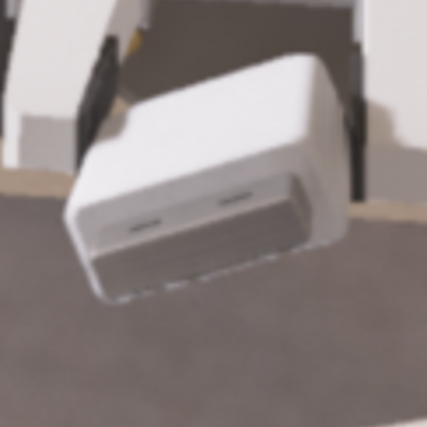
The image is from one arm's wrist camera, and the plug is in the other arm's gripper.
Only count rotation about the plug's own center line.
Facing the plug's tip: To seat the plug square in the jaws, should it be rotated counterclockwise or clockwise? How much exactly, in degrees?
clockwise, 23°

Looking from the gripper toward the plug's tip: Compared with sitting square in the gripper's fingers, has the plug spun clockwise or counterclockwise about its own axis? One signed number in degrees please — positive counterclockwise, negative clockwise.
-23

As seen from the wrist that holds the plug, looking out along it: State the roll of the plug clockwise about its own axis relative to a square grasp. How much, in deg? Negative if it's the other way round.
23

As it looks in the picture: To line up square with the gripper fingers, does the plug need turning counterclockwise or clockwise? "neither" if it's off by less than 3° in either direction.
clockwise
